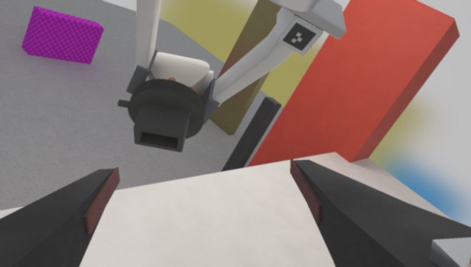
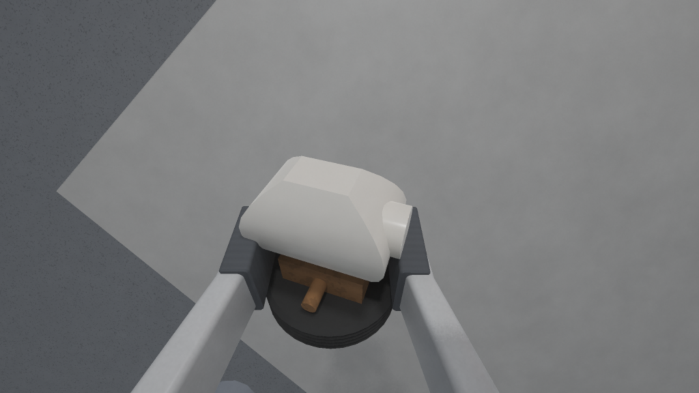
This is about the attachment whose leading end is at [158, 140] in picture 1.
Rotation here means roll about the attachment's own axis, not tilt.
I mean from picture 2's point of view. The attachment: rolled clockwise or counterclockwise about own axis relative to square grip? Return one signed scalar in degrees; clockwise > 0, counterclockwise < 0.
19
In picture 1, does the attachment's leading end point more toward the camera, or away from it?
toward
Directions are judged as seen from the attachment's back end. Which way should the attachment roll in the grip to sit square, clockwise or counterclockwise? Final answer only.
counterclockwise
